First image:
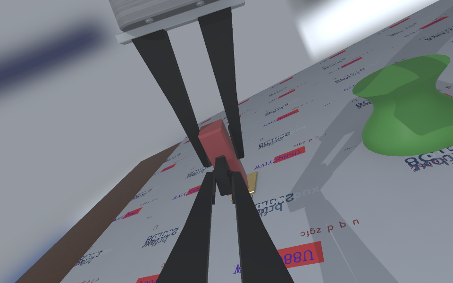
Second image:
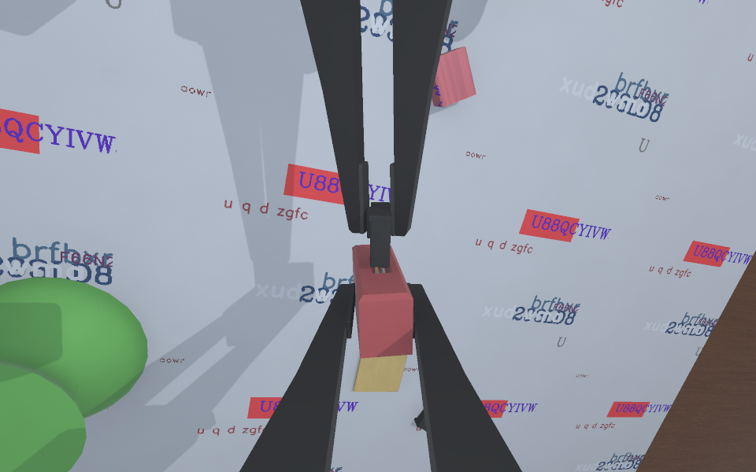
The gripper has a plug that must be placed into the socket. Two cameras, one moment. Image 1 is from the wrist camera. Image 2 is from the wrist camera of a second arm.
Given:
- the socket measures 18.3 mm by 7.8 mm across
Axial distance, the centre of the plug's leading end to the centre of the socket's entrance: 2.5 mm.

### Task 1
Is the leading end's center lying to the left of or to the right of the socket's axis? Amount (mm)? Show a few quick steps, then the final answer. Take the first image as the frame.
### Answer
Leading end at x=223, y=167, socket at x=223, y=166
Gap along the axis ≈ 2.5 mm
Pushed straight in, it lands at x=223, y=166
Its miss has a component of 0.0 px to the left
Scale that way ≈ 1.34 px/mm
Offset = 0.0 / 1.34 = 0.0 mm
=> 0.0 mm

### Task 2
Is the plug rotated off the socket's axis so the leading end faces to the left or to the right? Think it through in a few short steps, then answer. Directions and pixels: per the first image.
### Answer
Leading end at x=223, y=167
20 mm back along its center line: x=222, y=182
If it were straight, that would be at x=223, y=182
The difference has a component of 1.1 px to the left
At about 1.52 px/mm, that's 1.1 / 1.52 = 0.7 mm
Its back end leans asin(0.7 / 20) = 2° that way, so its leading end points to the right
=> right

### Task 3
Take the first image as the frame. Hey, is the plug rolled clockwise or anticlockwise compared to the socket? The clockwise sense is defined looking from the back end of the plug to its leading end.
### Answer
clockwise

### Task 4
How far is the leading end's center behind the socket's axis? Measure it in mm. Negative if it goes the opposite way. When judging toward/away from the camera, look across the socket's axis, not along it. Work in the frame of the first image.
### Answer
0.0

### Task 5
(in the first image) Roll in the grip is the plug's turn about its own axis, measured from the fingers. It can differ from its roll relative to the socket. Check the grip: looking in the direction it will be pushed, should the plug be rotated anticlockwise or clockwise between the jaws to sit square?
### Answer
It should be rotated clockwise between the jaws.

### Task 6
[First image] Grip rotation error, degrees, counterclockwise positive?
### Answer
+16°

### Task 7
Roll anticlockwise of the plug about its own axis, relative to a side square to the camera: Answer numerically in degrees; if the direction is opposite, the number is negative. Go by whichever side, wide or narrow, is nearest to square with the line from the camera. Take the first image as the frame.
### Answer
20
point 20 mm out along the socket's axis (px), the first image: x=223, y=180
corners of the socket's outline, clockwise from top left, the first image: x=214, y=158, x=223, y=154, x=233, y=174, x=223, y=177
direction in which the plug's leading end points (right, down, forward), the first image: [0.02, -0.36, 0.93]
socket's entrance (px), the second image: x=380, y=264
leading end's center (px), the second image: x=380, y=258
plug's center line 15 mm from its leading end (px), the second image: x=380, y=222
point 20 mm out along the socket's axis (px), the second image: x=379, y=215
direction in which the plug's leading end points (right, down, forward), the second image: [-0.02, 0.95, 0.32]
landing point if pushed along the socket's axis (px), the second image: x=380, y=264
